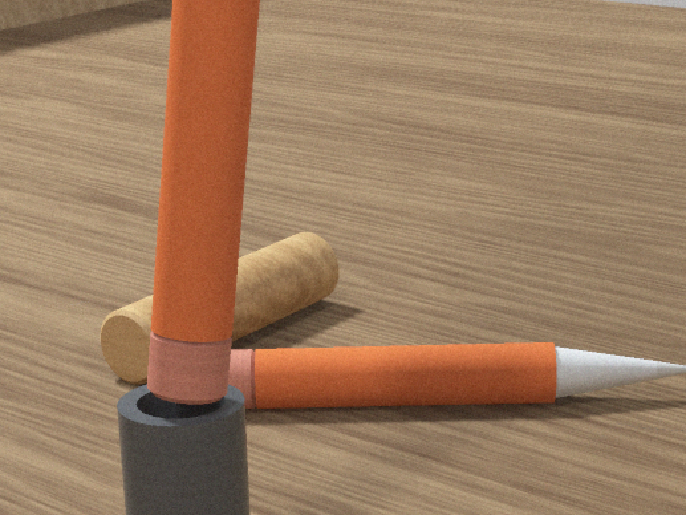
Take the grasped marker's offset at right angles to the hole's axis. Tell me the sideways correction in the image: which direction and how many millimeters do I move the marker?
Left, 1.2 mm
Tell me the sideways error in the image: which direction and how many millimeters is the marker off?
Right, 1.2 mm
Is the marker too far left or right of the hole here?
right
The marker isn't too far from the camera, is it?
No, it isn't.
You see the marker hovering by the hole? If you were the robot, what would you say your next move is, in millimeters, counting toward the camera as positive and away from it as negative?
-2.4 mm
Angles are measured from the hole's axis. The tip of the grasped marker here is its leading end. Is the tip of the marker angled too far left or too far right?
Too far left
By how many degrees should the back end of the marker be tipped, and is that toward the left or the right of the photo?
8°, toward the left.
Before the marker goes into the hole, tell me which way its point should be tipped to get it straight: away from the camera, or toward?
Away
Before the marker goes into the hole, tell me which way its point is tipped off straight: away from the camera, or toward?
Toward
